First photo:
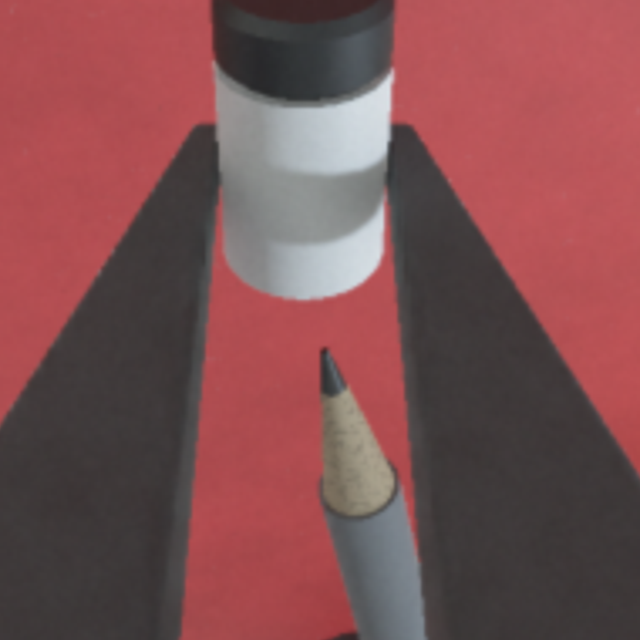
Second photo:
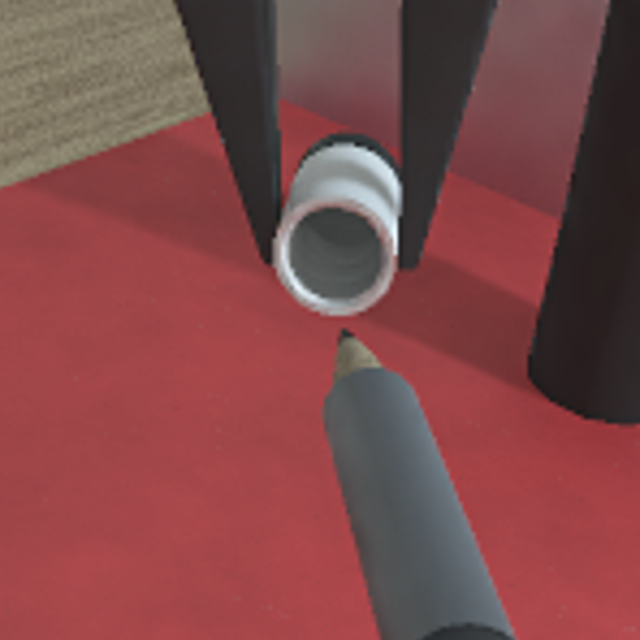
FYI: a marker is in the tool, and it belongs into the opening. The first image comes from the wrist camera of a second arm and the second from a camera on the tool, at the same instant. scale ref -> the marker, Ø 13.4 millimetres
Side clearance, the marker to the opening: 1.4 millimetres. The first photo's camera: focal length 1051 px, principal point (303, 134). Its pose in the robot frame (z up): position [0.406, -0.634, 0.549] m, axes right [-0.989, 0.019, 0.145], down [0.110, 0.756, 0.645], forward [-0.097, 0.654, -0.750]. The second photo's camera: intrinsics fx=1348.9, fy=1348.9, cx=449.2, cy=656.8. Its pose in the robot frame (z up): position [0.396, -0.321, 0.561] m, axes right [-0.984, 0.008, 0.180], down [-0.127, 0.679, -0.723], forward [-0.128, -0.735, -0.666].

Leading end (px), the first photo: (324, 350)
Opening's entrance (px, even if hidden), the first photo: (303, 243)
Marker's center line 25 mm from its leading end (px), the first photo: (353, 463)
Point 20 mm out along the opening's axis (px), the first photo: (303, 351)
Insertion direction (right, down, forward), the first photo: [0.00, -0.82, -0.57]
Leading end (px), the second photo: (343, 332)
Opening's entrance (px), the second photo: (335, 257)
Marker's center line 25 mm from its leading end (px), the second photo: (365, 397)
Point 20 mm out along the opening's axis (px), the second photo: (325, 303)
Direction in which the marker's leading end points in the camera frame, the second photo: [-0.19, -0.56, 0.81]
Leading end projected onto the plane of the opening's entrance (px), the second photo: (353, 276)
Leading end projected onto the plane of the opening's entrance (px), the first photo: (326, 227)

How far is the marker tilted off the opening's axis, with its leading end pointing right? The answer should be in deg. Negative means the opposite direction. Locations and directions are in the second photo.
-10

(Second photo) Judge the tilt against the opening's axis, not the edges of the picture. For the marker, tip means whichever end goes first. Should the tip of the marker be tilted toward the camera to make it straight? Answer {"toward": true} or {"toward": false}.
{"toward": true}

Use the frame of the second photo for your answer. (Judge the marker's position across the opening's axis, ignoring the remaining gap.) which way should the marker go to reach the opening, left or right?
left

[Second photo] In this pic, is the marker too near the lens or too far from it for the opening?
Too far

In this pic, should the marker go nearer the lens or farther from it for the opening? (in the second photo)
Nearer
